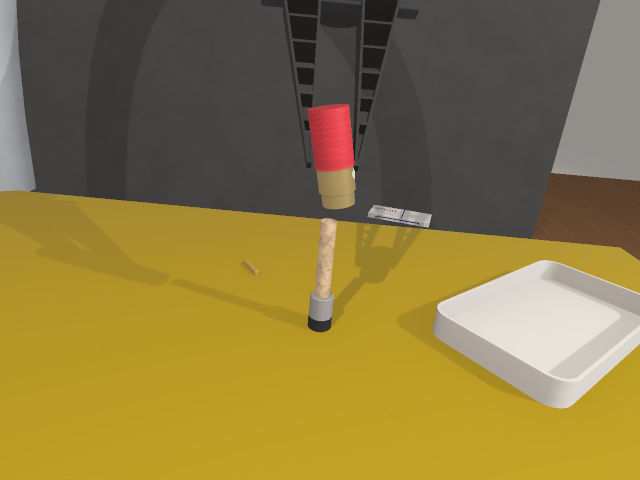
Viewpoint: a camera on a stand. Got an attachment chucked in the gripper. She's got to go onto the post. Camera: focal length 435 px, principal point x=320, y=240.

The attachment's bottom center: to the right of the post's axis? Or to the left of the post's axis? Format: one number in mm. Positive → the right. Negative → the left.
5.8
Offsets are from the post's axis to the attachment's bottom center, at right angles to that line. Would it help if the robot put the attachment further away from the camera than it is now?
Yes
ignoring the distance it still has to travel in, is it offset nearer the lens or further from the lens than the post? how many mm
nearer the lens, 6.6 mm
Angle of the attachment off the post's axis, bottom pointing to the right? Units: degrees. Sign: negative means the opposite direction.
11
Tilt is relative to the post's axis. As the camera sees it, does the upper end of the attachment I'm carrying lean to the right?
No
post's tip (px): x=328, y=221
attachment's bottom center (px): x=338, y=204
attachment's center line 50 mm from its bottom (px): x=330, y=129
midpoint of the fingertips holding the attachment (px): x=332, y=167
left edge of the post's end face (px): x=320, y=220
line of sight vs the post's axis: 70°
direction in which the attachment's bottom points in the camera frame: [0.12, 0.92, 0.38]
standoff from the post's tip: 15.3 mm
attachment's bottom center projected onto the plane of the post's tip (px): x=336, y=225
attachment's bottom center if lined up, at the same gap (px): x=330, y=200
